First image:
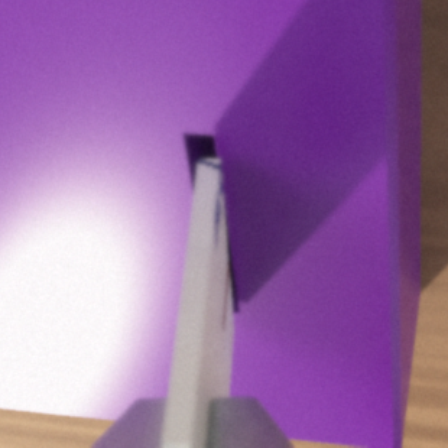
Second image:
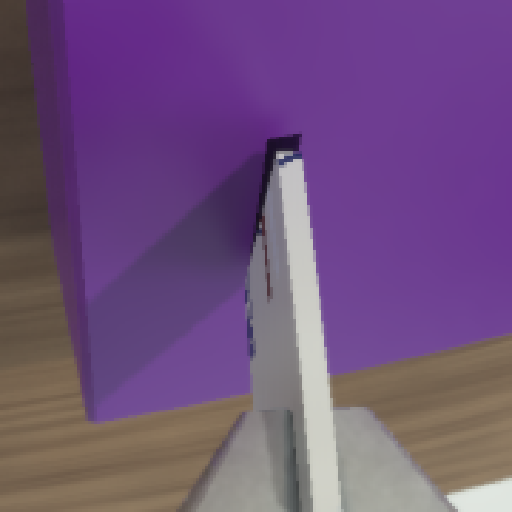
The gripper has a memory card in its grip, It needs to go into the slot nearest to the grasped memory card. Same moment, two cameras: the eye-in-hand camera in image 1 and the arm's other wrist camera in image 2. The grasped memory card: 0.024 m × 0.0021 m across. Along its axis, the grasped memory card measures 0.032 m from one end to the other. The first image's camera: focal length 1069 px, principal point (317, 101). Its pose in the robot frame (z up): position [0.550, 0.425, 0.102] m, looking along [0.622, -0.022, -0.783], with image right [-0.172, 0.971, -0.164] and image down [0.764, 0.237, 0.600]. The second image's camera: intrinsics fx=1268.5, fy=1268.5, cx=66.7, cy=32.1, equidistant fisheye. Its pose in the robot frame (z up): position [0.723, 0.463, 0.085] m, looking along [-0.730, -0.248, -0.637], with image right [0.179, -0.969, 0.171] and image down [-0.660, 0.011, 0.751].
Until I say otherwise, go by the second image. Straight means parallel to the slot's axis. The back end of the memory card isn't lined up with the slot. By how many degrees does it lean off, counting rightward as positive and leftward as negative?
-9.6°
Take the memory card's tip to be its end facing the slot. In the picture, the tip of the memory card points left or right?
right
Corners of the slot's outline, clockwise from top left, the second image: (267, 139), (301, 132), (276, 274), (247, 279)
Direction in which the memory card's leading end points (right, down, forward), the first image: [-0.01, -0.60, 0.80]
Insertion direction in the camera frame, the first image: [0.16, -0.60, 0.78]
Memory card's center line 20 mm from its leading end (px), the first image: (201, 412)
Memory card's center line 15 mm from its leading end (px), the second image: (284, 372)
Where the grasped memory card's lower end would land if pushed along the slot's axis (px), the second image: (265, 208)
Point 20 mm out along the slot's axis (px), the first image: (158, 387)
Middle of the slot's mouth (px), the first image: (213, 229)
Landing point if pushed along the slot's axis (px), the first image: (221, 236)
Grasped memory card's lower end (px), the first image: (217, 248)
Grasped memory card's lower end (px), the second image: (270, 224)
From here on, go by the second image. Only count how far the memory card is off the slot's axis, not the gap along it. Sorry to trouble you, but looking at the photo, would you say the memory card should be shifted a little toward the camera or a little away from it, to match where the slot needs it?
away
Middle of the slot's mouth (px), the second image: (272, 212)
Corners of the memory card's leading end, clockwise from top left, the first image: (198, 157), (220, 157), (234, 327), (214, 327)
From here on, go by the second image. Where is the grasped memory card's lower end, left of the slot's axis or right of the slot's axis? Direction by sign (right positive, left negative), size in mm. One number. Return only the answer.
-0.5
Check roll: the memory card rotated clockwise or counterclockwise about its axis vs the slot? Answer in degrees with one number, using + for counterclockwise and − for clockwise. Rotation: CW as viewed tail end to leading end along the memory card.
-2.8
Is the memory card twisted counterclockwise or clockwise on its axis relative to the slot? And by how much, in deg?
Clockwise, 2.8 degrees
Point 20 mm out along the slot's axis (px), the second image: (330, 404)
